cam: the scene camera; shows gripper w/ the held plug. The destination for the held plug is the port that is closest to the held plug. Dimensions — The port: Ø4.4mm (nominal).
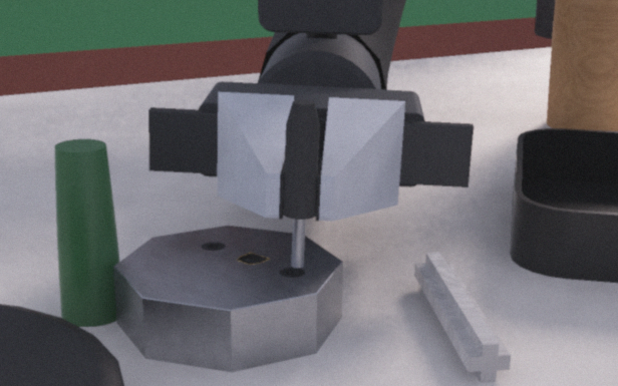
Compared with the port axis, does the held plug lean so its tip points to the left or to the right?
left
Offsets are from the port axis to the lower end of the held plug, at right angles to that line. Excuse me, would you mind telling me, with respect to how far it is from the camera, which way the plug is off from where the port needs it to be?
Too near the camera
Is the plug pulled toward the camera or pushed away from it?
pulled
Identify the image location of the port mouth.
(292,272)
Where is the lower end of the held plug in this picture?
(297,267)
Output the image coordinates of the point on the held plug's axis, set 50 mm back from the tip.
(303,115)
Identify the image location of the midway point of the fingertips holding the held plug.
(299,198)
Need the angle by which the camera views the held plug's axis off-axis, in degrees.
70°
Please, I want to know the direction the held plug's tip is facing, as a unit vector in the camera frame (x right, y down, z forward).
[-0.04, 0.94, 0.35]
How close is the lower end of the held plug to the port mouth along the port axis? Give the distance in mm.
2.4 mm
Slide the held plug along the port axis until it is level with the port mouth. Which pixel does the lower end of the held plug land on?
(297,274)
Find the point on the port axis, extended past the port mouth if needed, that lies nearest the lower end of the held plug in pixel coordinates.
(292,265)
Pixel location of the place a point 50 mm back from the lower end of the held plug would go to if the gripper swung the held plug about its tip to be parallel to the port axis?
(298,116)
